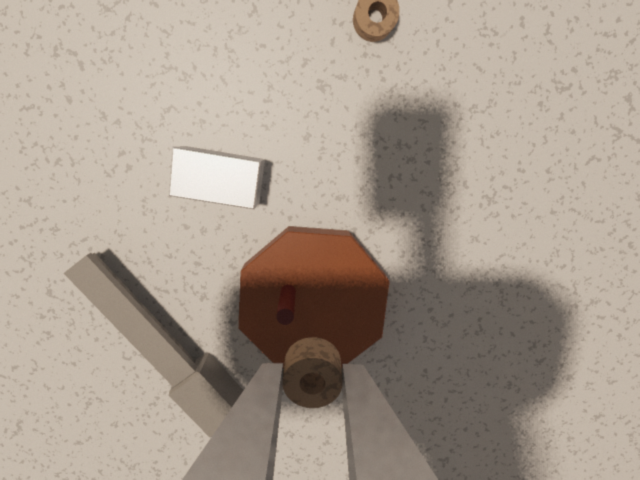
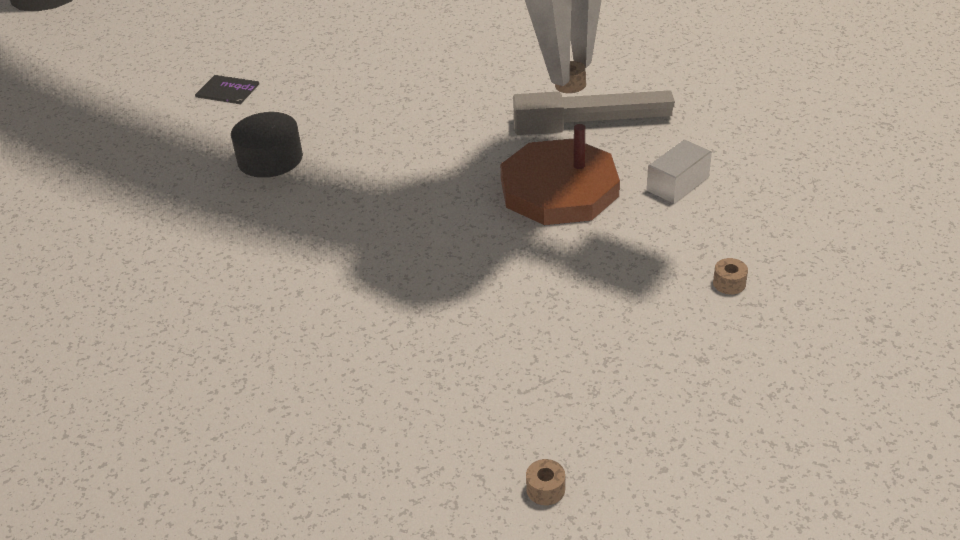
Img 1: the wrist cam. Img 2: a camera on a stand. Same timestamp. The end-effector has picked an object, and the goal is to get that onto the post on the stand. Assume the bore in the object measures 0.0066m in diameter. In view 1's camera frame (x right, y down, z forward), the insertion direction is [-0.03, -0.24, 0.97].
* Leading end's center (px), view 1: [312, 361]
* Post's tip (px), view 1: [285, 316]
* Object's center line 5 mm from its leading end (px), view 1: [312, 372]
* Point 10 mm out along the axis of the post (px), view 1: [283, 329]
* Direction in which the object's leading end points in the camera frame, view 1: [0.00, -0.32, 0.95]
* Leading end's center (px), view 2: [570, 86]
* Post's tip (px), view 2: [579, 127]
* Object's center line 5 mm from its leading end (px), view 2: [570, 77]
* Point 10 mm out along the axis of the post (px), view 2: [579, 110]
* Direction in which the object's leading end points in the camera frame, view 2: [0.10, 0.79, 0.60]
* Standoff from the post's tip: 29.2 mm
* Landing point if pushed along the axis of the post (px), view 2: [570, 135]
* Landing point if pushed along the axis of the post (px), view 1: [311, 316]

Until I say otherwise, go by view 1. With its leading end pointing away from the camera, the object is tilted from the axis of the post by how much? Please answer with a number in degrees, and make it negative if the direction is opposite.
-4.5

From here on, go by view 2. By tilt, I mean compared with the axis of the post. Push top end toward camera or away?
toward

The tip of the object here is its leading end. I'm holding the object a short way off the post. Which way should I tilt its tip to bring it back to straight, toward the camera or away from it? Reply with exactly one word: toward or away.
away
